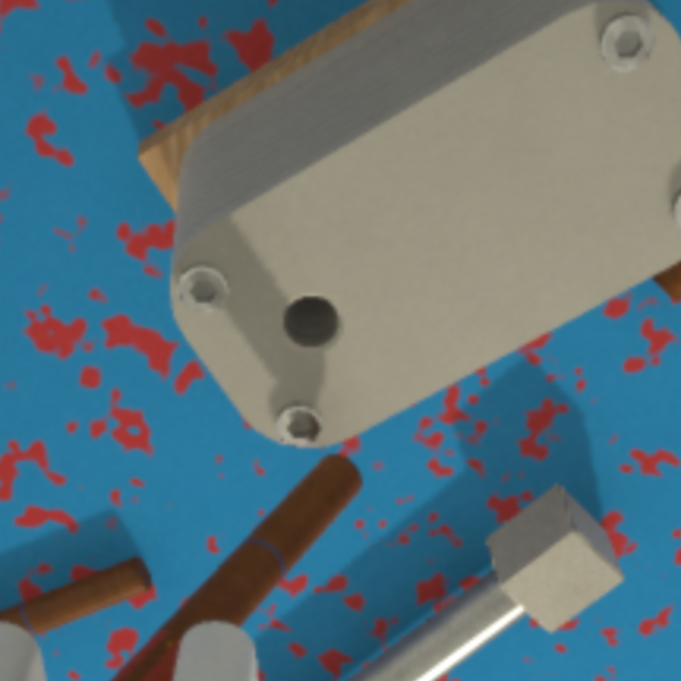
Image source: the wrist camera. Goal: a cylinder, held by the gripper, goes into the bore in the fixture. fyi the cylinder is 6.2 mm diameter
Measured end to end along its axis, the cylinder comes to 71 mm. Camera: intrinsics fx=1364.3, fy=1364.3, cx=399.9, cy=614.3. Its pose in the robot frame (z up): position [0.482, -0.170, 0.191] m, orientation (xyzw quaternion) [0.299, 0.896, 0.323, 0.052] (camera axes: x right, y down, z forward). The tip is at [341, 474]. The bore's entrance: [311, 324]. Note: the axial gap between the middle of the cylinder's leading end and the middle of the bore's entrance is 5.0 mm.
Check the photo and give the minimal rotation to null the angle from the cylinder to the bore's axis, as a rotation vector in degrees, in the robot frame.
[-18, -23, 0]
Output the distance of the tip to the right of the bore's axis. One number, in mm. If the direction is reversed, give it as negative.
1.4
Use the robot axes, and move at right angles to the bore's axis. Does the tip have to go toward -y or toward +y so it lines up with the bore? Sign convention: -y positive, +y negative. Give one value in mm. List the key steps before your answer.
Move to the right ≈ -1.4 mm, along [-0.86, 0.51, 0.00]
Move away from the viewer ≈ -18.1 mm, along [0.51, 0.86, 0.00]
y: -1.4 × 0.51 + -18.1 × 0.86 = -16.3 mm
Answer: 16.3
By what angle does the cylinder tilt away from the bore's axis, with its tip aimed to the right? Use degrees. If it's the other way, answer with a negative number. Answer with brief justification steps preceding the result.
Tip at [341, 474]
30 mm back along its center line: [220, 605]
If it were straight, that would be at [359, 623]
The difference has a component of 136.7 px to the left
At about 9.38 px/mm, that's 136.7 / 9.38 = 14.6 mm
Its back end leans asin(14.6 / 30) = 29° that way, so its tip points to the right
Answer: 29
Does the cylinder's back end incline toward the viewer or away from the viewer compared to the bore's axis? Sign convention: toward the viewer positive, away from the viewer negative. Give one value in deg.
4
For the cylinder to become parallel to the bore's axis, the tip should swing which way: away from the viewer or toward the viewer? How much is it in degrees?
toward, 4°
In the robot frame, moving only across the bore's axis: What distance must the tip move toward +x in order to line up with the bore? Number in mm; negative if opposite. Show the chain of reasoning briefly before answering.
Move to the right ≈ -1.4 mm, along [-0.86, 0.51, 0.00]
Move away from the viewer ≈ -18.1 mm, along [0.51, 0.86, 0.00]
x: -1.4 × -0.86 + -18.1 × 0.51 = -8.0 mm
Answer: -8.0
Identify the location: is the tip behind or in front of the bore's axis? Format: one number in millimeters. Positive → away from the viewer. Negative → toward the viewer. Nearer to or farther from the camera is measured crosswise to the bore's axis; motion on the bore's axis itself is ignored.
18.1
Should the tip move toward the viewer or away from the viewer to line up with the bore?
toward
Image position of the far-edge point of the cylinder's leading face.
[342, 493]
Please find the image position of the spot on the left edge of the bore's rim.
[283, 327]
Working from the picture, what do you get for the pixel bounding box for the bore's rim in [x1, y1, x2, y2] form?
[283, 298, 339, 349]
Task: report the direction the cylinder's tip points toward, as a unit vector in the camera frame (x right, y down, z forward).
[0.40, -0.55, 0.74]
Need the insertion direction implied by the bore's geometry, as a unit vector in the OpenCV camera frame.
[-0.10, -0.61, 0.79]
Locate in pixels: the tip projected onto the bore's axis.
[313, 343]
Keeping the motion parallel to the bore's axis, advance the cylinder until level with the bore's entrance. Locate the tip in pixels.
[338, 453]
